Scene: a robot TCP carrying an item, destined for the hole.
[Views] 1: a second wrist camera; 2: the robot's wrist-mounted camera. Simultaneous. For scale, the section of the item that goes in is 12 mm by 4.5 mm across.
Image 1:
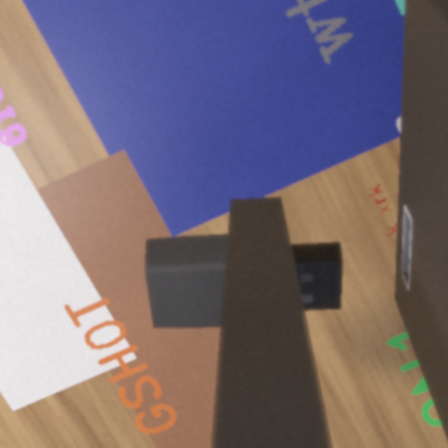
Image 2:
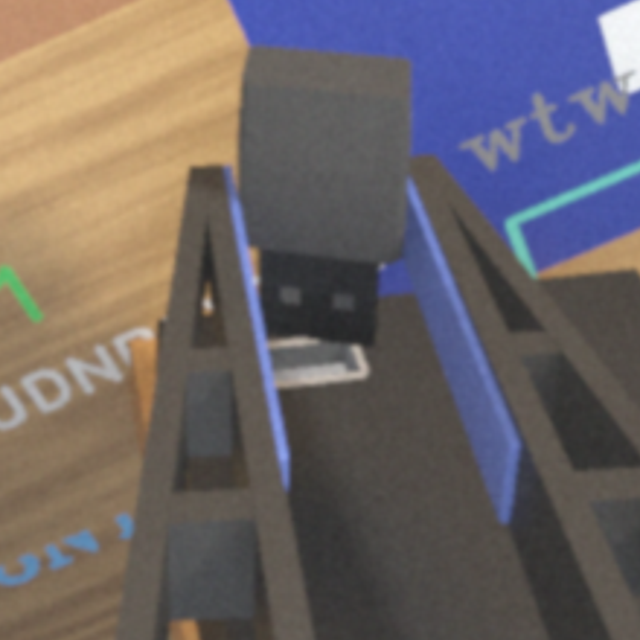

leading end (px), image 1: (340, 275)
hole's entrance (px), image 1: (406, 248)
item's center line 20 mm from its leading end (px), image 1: (217, 281)
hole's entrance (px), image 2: (302, 361)
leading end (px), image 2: (316, 326)
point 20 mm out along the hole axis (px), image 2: (314, 223)
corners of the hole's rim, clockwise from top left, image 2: (245, 350), (348, 339), (361, 371), (254, 384)
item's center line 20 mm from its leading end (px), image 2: (323, 167)
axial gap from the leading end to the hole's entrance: 12.0 mm
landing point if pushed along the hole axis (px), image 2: (308, 408)
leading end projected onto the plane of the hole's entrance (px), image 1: (414, 272)
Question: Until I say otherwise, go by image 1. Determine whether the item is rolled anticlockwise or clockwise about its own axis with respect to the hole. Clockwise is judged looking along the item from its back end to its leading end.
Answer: clockwise
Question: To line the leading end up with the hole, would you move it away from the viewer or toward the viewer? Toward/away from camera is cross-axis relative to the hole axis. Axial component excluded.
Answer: away
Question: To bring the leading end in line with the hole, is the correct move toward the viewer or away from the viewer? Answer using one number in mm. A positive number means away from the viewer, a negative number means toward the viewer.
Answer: +5.0
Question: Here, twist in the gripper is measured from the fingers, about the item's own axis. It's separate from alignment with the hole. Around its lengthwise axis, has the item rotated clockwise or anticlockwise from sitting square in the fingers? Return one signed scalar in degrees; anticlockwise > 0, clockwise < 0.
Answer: -15
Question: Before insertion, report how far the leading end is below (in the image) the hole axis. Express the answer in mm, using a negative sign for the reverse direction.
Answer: +4.1
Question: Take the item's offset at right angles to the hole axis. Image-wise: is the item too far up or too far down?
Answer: Too far down
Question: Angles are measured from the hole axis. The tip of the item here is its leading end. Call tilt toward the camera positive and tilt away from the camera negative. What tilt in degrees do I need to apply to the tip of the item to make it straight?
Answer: -3°
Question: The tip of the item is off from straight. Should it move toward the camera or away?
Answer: away
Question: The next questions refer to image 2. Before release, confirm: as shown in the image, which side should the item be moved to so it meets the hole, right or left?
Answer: Left
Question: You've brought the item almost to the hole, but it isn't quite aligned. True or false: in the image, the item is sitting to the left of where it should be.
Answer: False
